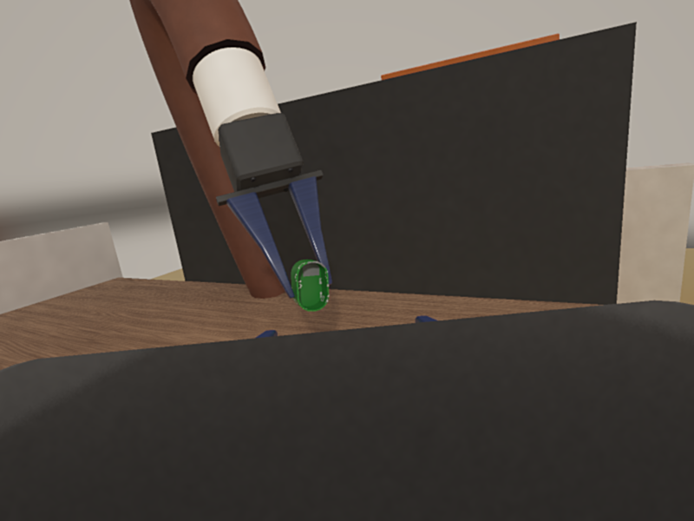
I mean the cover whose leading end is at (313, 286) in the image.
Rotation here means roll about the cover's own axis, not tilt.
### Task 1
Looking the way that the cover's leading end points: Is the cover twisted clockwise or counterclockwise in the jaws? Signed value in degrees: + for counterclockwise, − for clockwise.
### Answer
+14
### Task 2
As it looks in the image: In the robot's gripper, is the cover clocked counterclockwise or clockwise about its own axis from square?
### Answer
clockwise
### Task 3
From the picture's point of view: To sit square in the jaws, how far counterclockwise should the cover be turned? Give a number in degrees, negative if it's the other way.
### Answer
+14
